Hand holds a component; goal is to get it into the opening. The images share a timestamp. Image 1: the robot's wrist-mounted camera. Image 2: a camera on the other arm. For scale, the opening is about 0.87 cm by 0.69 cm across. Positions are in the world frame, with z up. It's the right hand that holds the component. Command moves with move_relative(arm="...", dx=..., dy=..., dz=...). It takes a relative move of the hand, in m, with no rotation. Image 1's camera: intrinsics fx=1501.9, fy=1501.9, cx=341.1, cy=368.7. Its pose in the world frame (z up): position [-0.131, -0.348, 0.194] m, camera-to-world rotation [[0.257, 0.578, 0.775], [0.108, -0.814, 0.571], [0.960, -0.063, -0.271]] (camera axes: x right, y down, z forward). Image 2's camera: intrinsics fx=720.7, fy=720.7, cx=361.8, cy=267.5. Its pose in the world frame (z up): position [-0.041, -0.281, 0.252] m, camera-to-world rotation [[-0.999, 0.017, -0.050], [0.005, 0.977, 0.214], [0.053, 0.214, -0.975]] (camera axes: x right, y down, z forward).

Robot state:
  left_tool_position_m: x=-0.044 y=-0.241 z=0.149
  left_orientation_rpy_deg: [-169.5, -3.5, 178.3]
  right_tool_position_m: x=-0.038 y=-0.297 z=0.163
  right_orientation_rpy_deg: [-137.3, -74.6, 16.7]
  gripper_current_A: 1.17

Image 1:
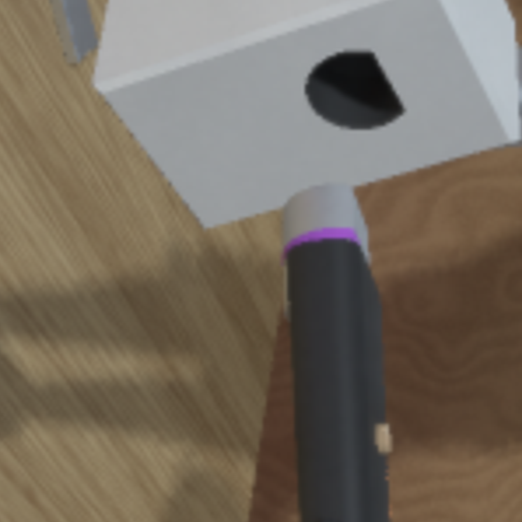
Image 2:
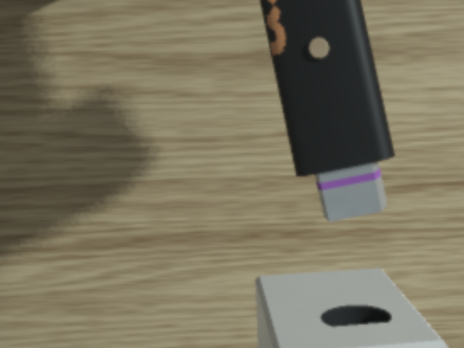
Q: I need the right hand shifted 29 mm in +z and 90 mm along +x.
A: move_relative(arm="right", dx=0.090, dy=0.000, dz=0.029)
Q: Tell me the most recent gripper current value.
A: 1.17 A
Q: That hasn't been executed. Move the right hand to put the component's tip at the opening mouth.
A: move_relative(arm="right", dx=0.000, dy=0.013, dz=0.001)
